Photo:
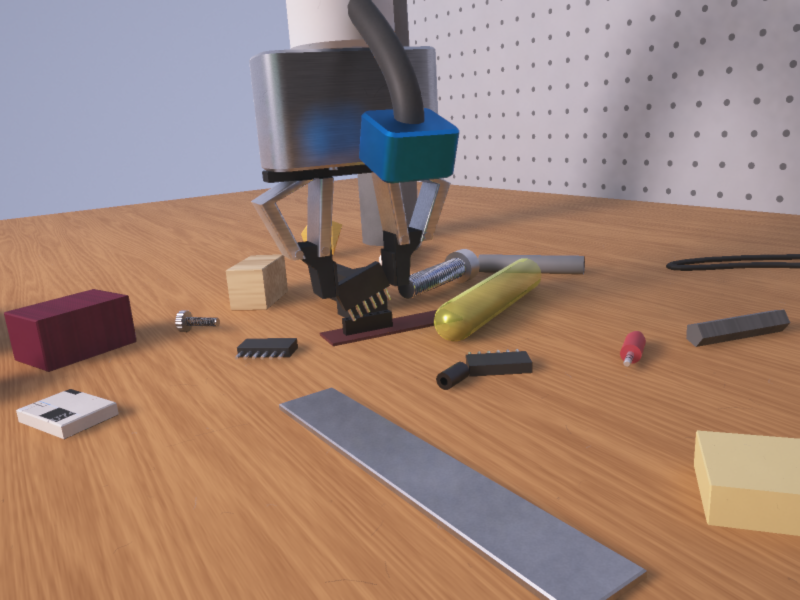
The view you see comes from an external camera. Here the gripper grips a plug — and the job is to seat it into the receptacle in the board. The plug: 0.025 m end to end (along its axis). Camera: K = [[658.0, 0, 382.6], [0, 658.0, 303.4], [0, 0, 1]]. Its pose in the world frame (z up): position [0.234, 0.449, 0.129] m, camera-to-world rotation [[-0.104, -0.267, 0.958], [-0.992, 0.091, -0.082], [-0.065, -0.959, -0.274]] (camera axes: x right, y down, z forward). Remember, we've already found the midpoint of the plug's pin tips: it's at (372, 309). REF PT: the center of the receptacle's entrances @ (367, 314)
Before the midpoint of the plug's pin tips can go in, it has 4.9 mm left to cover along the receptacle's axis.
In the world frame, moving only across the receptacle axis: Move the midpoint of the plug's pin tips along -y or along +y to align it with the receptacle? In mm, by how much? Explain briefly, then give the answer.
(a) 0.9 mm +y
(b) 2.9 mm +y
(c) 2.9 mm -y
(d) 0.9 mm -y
Move right ≈ -3.3 mm, along [-0.06, -1.00, 0.00]
Move to the far side ≈ 6.2 mm, along [1.00, -0.06, 0.00]
y: -3.3 × -1.0 + 6.2 × -0.06 = 2.9 mm
Final answer: b
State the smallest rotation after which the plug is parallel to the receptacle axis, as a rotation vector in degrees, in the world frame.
[20, 6, 0]
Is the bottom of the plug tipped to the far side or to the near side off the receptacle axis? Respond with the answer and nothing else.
far side
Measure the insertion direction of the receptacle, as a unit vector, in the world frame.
[0.00, 0.00, -1.00]
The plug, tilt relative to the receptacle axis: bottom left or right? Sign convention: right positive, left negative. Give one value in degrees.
19
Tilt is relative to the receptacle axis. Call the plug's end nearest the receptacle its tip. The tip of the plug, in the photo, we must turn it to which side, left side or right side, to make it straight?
left
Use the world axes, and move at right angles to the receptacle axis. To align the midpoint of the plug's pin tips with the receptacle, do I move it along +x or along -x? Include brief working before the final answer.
Move right ≈ -3.3 mm, along [-0.06, -1.00, 0.00]
Move to the far side ≈ 6.2 mm, along [1.00, -0.06, 0.00]
x: -3.3 × -0.06 + 6.2 × 1.0 = 6.4 mm
Final answer: +x
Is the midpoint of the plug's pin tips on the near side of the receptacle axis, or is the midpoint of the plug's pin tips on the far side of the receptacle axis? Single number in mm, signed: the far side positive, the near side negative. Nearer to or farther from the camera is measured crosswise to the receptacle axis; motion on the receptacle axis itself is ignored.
-6.2
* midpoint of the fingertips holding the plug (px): (361, 288)
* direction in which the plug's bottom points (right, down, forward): [0.38, 0.84, 0.38]
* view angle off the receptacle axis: 73 degrees
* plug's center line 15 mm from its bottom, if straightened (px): (370, 285)
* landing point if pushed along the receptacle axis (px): (372, 317)
